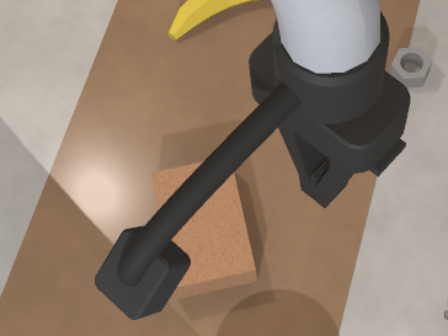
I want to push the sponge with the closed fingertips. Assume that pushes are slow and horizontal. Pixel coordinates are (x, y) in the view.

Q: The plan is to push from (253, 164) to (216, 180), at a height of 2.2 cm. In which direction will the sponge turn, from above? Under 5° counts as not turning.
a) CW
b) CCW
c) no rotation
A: b
